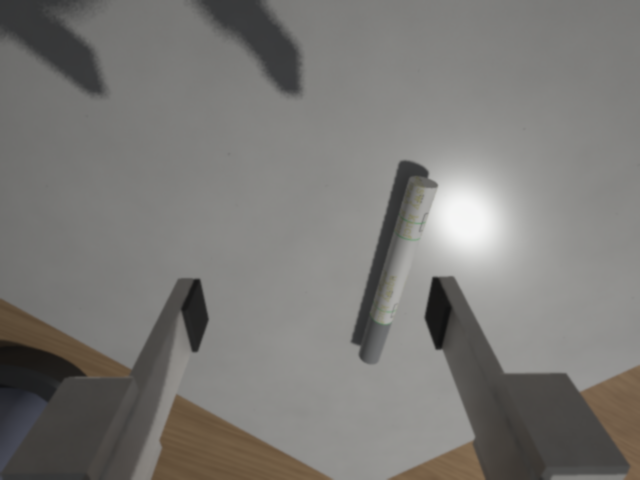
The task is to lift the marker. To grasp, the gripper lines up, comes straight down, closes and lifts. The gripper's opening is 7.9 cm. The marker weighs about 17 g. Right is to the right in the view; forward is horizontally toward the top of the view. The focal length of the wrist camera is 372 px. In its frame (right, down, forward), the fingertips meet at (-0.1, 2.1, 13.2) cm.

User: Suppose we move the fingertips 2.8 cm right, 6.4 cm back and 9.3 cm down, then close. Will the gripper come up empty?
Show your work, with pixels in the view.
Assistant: Open fingertips: (298, 279) and (418, 278)
Their height above the table: 0.3 cm
Way in: clear.
The fingers overlap it by 1.3 cm from their tips.
Width at the pads: 1.6 cm
Once gripped, the pads press on it head-on.
Weight: about 17 g
Center of mass: (392, 282), 0.1 cm horizontally from the middle of where it's gripped
The pads can hold that.
Answer: No.
